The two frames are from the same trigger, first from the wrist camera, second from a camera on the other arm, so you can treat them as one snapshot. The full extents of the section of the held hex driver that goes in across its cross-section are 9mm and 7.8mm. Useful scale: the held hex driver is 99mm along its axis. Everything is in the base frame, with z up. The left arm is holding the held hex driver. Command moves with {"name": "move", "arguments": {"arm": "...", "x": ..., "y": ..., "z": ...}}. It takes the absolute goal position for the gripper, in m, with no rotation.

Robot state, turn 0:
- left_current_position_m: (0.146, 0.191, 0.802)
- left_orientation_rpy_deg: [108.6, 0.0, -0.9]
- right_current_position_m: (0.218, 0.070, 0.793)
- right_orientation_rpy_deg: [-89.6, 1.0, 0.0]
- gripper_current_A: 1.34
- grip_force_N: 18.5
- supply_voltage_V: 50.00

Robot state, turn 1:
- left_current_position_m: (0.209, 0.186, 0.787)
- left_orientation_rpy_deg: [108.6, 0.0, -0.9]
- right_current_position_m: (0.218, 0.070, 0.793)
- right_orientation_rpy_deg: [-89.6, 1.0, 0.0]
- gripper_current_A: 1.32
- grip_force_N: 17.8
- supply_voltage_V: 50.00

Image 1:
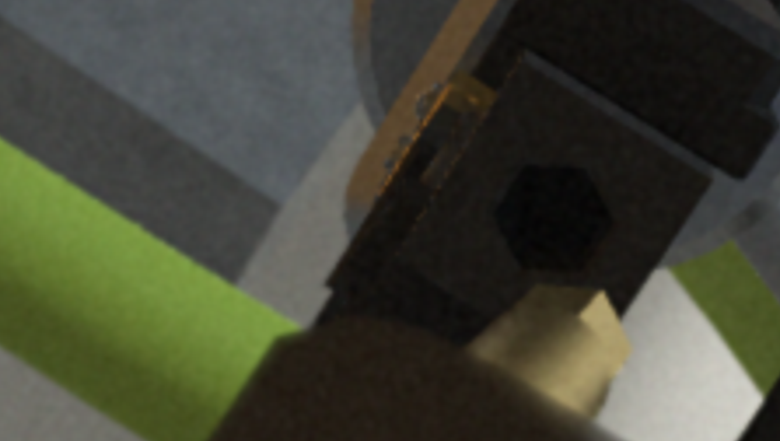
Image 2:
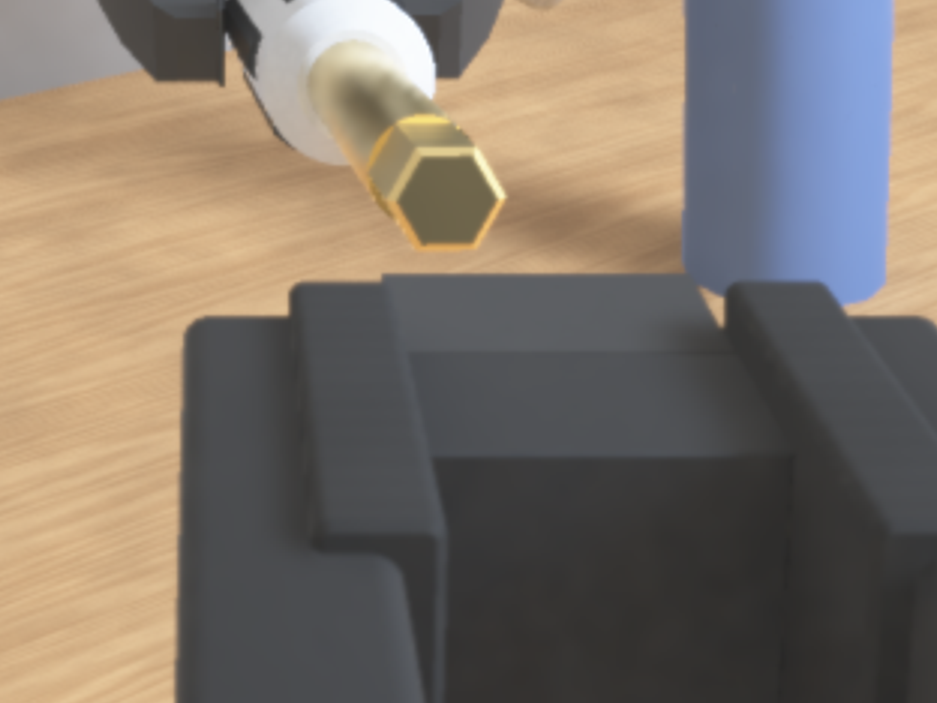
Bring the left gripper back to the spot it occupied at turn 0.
{"name": "move", "arguments": {"arm": "left", "x": 0.146, "y": 0.191, "z": 0.802}}
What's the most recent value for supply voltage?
50.00 V
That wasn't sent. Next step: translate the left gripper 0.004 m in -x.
{"name": "move", "arguments": {"arm": "left", "x": 0.205, "y": 0.186, "z": 0.787}}
